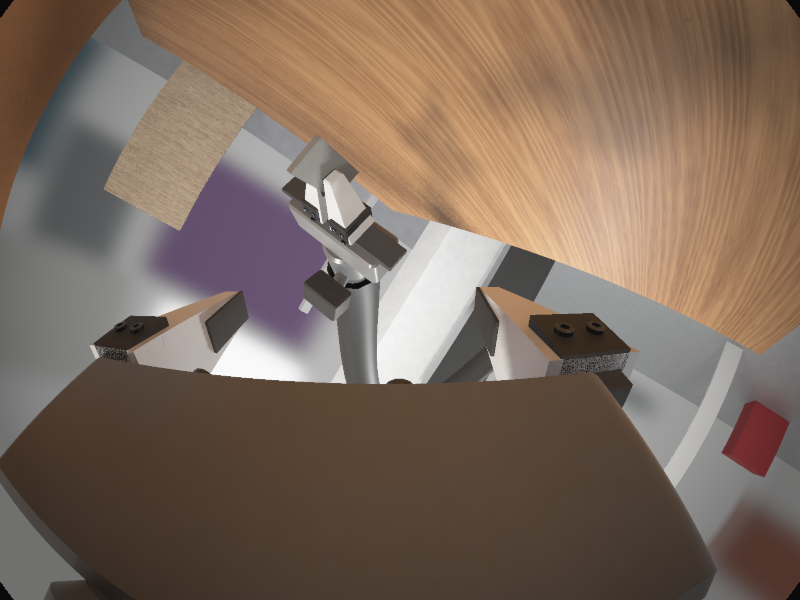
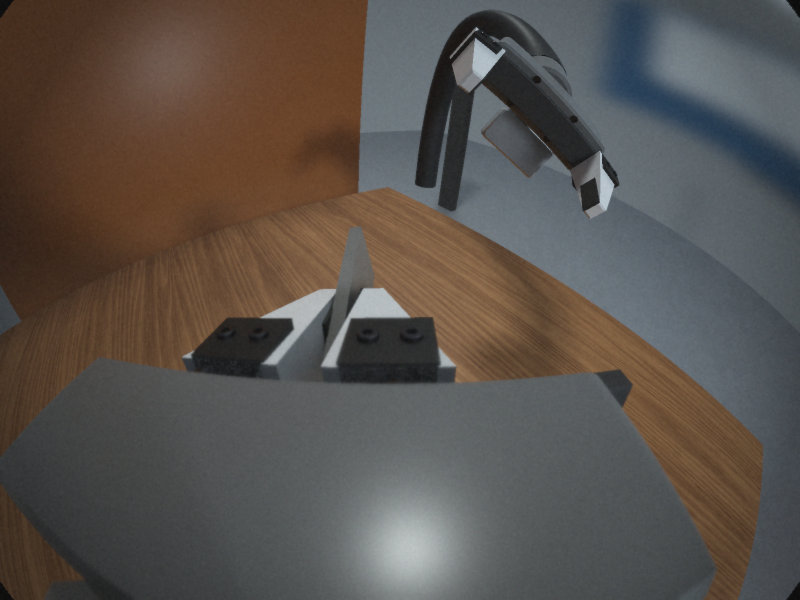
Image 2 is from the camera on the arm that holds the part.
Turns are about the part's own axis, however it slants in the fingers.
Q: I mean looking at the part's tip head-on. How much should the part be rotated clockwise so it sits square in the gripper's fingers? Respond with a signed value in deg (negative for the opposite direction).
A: -7
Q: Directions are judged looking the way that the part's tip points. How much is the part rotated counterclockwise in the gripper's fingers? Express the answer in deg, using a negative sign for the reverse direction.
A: 7
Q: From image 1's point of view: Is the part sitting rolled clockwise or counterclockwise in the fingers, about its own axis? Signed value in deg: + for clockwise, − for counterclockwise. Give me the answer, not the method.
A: 7
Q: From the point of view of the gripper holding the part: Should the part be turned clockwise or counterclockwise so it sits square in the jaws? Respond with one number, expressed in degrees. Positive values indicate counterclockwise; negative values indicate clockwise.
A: -7
